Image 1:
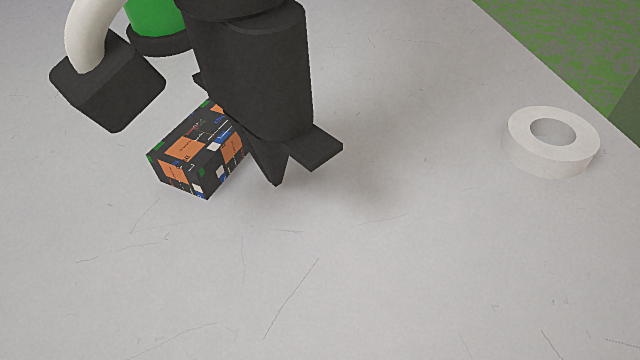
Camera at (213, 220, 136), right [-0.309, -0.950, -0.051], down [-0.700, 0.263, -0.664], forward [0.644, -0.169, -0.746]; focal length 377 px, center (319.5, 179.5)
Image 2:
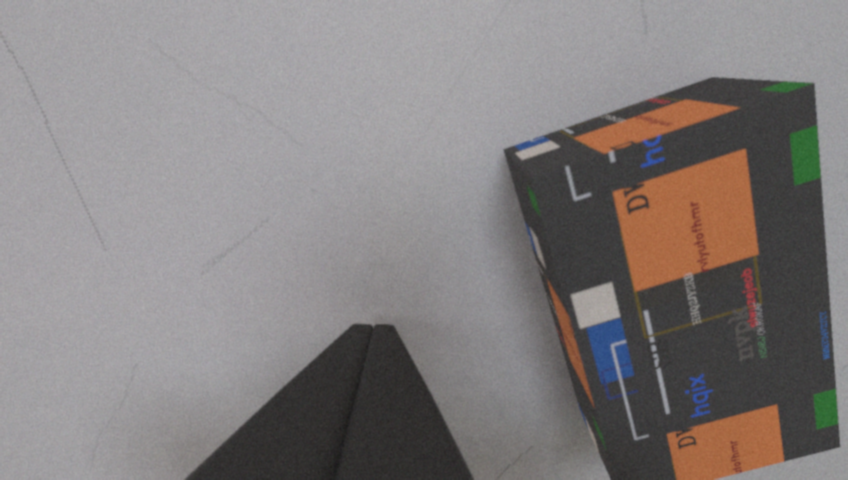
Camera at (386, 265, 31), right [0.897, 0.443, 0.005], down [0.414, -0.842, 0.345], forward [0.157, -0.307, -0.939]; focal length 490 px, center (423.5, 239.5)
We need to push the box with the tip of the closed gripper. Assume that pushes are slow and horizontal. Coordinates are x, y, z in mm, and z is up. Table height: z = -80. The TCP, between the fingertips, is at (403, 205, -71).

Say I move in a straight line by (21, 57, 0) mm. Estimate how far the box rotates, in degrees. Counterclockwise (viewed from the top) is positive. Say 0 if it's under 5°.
-27

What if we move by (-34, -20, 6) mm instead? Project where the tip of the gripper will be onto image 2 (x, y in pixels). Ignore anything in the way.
(200, 358)

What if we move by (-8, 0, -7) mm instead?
(345, 305)
